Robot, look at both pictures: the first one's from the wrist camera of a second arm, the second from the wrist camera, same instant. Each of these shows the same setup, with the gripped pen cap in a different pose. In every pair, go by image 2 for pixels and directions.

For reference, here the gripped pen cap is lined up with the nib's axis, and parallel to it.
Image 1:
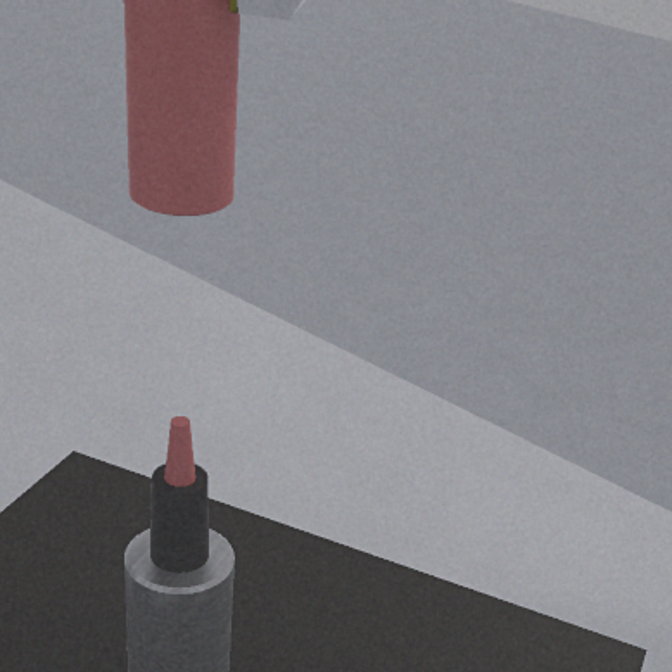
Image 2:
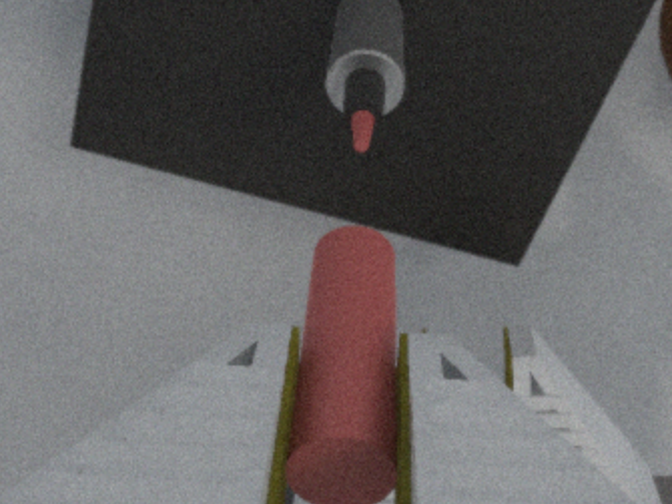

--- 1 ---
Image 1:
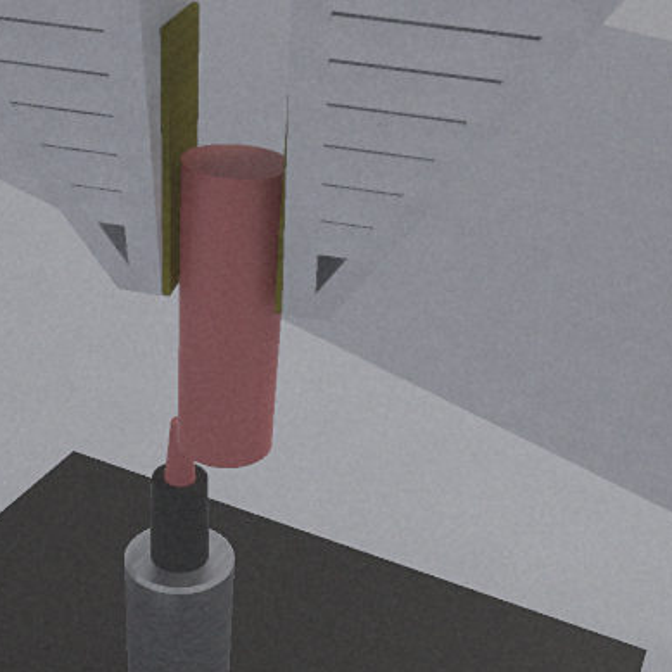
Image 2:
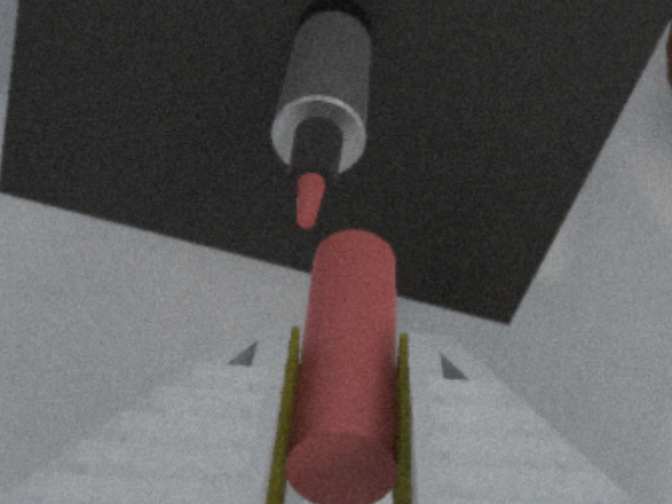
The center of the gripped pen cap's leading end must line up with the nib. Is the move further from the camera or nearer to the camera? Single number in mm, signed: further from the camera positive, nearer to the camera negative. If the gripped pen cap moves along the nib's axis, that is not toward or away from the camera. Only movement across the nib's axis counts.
-5.0
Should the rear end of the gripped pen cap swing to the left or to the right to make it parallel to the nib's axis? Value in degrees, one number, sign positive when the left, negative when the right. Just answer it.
-0.2
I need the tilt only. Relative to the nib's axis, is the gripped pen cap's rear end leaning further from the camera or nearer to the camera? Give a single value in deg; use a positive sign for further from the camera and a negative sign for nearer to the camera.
-2.0
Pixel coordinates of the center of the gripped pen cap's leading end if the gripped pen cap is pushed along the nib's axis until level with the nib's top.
(355, 255)

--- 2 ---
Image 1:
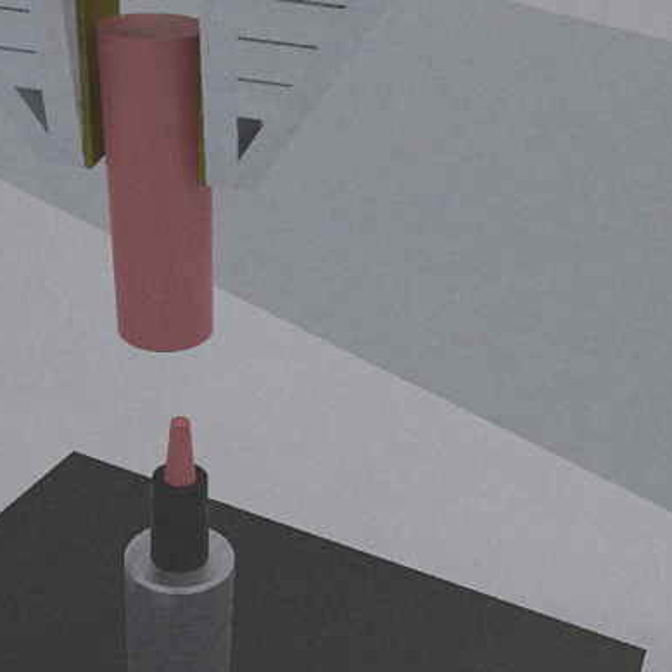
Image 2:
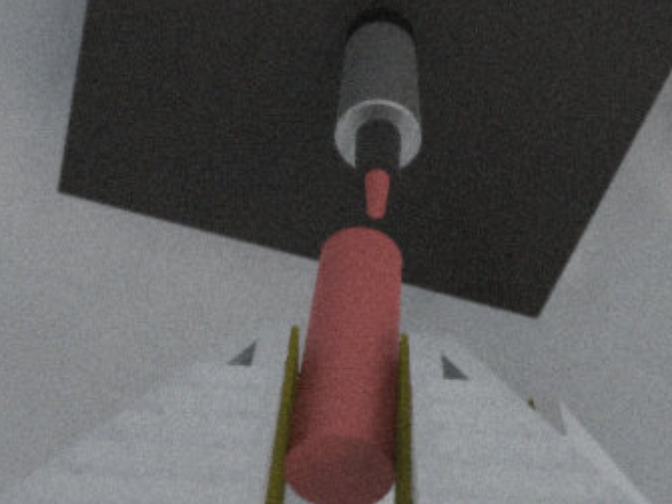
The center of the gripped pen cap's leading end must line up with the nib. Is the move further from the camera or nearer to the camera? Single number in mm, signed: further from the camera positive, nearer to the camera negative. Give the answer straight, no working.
0.5
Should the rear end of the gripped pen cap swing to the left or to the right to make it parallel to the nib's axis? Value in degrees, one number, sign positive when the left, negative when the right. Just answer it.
-2.0
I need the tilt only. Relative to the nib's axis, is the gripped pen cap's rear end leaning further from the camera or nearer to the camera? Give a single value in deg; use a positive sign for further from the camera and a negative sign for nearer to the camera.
0.0
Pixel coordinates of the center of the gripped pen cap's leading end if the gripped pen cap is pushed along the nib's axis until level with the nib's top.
(363, 208)
